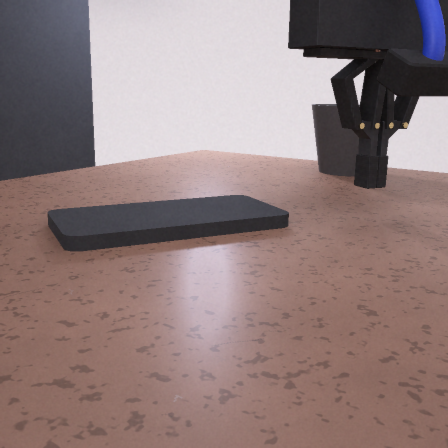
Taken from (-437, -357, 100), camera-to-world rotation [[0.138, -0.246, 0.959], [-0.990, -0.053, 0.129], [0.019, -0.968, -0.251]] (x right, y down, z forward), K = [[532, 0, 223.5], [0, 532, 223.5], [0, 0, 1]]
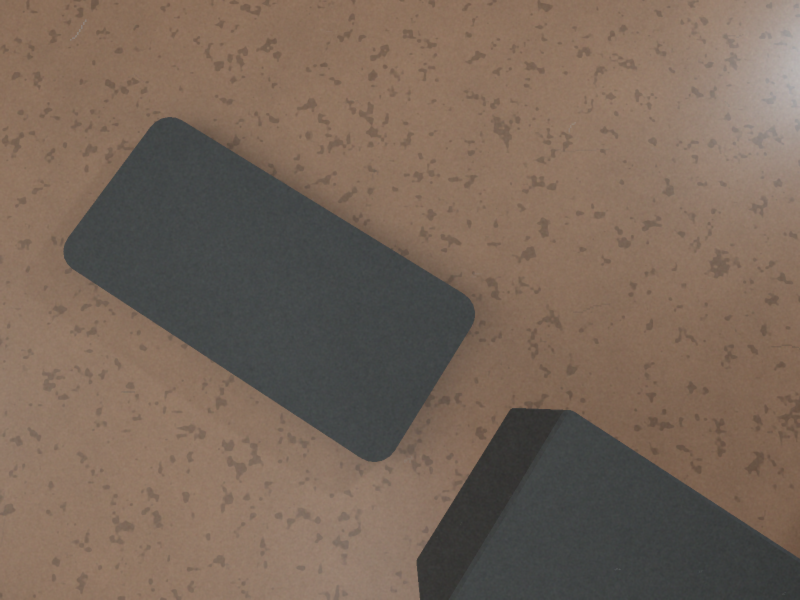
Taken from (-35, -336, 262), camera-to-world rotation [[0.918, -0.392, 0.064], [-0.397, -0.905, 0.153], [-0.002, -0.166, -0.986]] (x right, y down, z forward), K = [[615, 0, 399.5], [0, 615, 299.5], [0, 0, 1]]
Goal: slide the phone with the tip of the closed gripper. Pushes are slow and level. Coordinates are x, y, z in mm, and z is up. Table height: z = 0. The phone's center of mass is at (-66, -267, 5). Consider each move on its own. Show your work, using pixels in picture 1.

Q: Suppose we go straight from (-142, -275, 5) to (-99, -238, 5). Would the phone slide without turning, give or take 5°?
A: Center of mass: (170, 218)
Path: (152, 249) to (117, 228)
Looking along the push, its line passes 43 mm left of the center of mass.
Pushing on the left turns it clockwise.
Answer: No.

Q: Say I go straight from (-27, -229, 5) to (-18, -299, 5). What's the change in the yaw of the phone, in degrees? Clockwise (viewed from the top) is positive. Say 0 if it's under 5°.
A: Center of mass: (170, 218)
Path: (135, 205) to (221, 206)
Looking along the push, its line passes 44 mm left of the center of mass.
Pushing on the left turns it clockwise.
Answer: 14

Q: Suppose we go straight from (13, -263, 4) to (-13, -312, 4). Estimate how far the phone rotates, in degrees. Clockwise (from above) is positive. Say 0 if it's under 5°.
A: Center of mass: (170, 218)
Path: (187, 197) to (239, 207)
Looking along the push, its line passes 68 mm left of the center of mass.
Pushing on the left turns it clockwise.
Answer: 17

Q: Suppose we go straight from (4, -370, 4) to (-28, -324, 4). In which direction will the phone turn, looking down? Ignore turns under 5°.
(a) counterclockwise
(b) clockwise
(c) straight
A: Center of mass: (170, 218)
Path: (310, 205) to (252, 211)
The line of the push goes through the center of mass.
That leaves almost no lever to turn it.
Answer: c

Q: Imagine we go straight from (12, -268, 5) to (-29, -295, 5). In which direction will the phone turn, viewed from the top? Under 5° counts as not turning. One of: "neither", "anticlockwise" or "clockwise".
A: Center of mass: (170, 218)
Path: (191, 197) to (215, 209)
Looking along the push, its line passes 44 mm left of the center of mass.
Pushing on the left turns it clockwise.
Answer: clockwise
